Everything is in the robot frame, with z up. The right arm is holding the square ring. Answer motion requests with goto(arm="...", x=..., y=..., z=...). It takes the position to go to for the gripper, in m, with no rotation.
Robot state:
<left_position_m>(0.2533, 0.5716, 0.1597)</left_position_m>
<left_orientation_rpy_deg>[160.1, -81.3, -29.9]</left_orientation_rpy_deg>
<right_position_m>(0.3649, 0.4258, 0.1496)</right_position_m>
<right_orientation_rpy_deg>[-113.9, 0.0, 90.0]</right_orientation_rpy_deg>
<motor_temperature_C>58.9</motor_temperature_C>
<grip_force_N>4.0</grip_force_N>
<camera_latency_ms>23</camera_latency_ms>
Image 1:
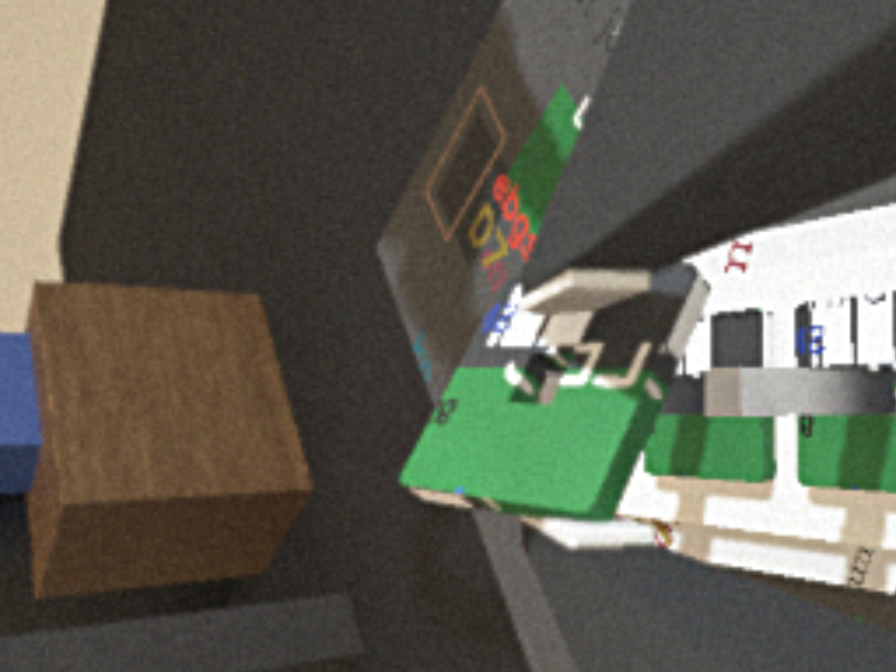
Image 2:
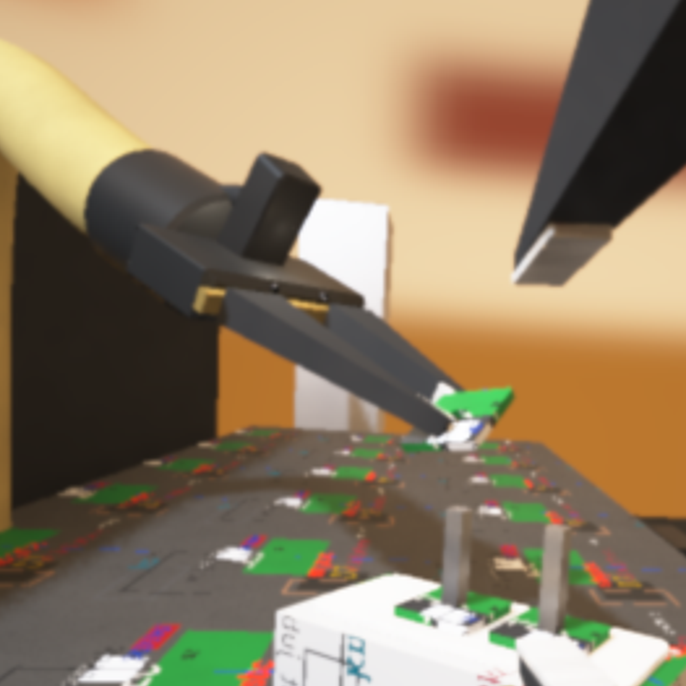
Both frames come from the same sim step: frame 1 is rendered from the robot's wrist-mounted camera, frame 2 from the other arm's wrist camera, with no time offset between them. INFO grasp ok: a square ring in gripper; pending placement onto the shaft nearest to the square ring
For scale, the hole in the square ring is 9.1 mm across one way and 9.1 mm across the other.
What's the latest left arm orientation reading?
[160.1, -81.3, -29.9]
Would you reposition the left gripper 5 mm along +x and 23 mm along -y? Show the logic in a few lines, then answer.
Now at (0.2533, 0.5716, 0.1597)
Move by (0.0050, -0.0230, 0.0000)
x: 0.2533 + 0.0050 = 0.2583
y: 0.5716 - 0.0230 = 0.5486
z: 0.1597 + 0.0000 = 0.1597
Final answer: goto(arm="left", x=0.2583, y=0.5486, z=0.1597)
